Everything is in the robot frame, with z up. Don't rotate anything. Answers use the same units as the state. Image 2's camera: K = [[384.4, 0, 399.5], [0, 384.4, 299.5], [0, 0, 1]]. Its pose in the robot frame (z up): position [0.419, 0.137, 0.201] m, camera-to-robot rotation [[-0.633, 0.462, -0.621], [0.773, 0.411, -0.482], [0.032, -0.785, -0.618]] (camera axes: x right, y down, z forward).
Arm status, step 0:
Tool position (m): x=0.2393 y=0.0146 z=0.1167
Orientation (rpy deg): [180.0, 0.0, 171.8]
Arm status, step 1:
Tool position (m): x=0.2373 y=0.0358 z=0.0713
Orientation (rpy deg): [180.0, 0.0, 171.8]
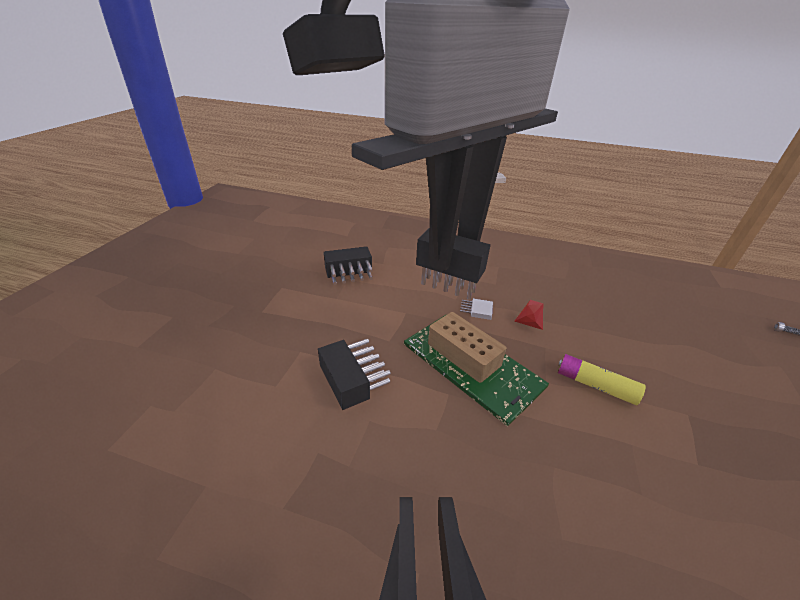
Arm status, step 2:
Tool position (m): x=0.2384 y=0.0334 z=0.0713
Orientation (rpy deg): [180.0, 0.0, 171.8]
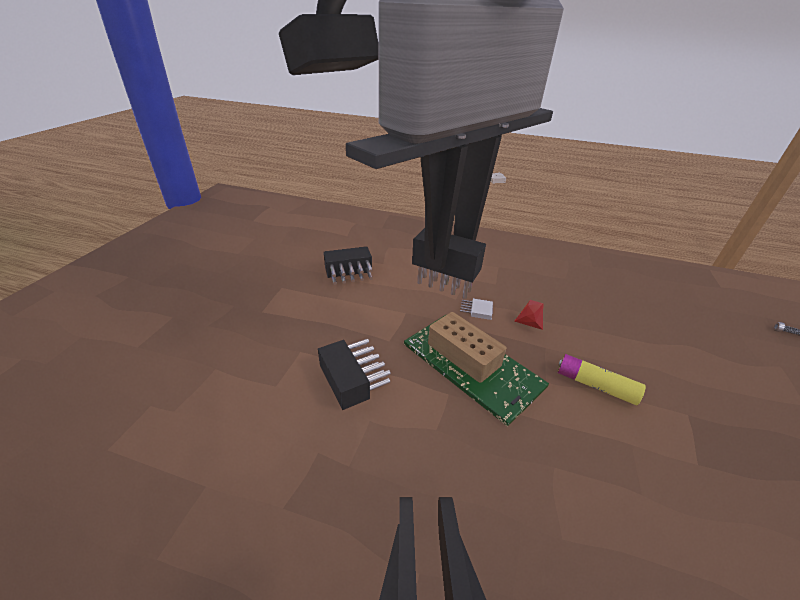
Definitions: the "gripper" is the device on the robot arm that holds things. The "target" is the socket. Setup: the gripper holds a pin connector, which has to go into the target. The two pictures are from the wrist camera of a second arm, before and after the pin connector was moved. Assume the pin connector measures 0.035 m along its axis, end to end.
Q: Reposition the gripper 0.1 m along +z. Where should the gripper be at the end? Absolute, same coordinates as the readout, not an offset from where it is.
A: x=0.2384 y=0.0334 z=0.1713
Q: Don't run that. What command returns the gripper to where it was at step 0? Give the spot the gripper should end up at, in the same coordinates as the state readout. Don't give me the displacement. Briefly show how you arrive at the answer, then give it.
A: Now at x=0.2384 y=0.0334 z=0.0713
Move by x=0.0009 y=-0.0188 z=0.0454
x: 0.2384 + 0.0009 = 0.2393
y: 0.0334 - 0.0188 = 0.0146
z: 0.0713 + 0.0454 = 0.1167
So: x=0.2393 y=0.0146 z=0.1167
